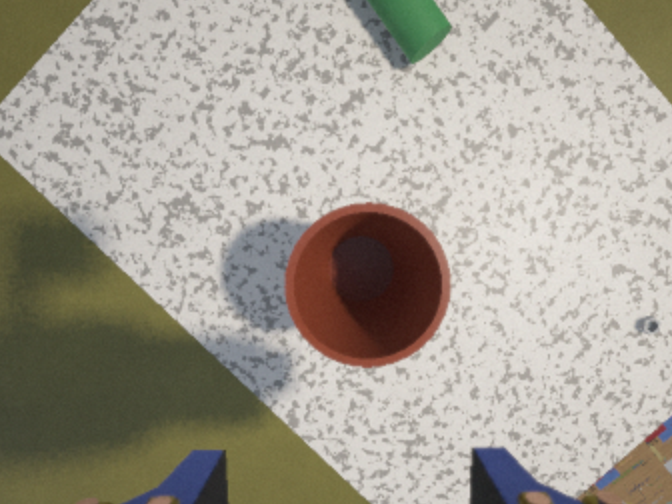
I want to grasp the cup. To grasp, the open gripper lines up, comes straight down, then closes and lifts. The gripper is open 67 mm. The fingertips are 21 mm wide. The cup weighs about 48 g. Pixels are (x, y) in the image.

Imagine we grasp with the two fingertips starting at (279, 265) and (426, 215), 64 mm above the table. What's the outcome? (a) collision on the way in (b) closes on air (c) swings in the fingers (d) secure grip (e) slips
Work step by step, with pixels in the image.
Way in: clear.
The fingers overlap it by 20 mm from their tips.
Width at the pads: 61 mm
Once gripped, the pads press on it about 10° from head-on.
Weight: about 48 g
Center of mass: (363, 275), 20 mm horizontally from the middle of where it's gripped
The pads can hold that.
Answer: d
